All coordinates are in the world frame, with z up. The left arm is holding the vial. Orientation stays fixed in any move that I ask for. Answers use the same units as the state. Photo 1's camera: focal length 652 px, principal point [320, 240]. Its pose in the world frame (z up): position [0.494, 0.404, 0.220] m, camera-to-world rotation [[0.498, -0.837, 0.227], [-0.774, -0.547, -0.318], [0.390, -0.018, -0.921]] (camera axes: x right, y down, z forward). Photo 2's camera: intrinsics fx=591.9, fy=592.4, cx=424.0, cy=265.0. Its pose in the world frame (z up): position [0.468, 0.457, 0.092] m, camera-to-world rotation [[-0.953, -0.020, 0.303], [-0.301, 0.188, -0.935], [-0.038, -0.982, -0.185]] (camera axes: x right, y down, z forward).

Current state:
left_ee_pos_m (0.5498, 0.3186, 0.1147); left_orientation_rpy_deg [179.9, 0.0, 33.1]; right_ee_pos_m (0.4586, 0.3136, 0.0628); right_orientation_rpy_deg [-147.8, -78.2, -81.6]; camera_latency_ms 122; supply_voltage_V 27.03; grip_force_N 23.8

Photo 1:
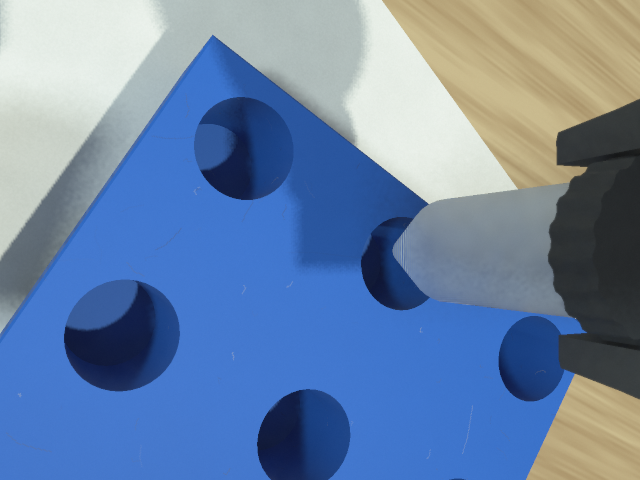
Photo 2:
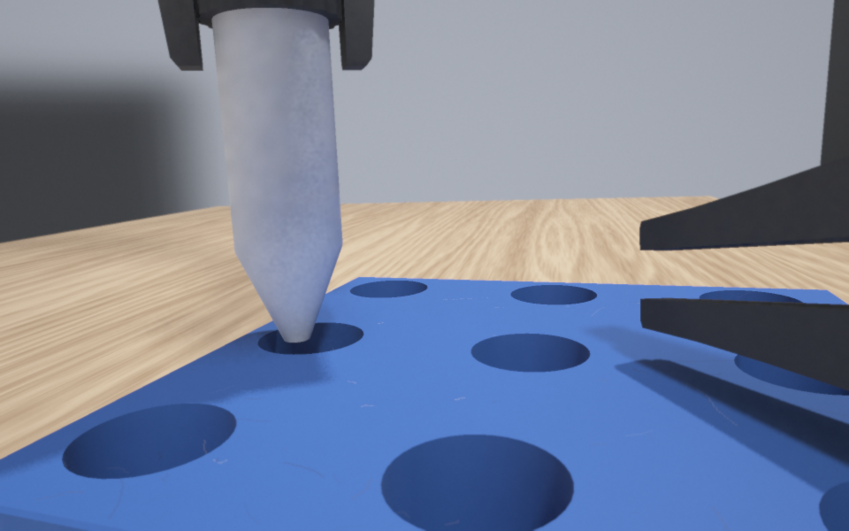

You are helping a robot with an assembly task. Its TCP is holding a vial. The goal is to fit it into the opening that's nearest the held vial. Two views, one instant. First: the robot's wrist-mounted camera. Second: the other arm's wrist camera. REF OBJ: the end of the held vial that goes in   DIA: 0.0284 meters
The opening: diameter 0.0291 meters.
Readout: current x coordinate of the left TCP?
0.5498 m
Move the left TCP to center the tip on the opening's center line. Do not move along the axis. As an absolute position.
(0.5466, 0.3163, 0.1147)
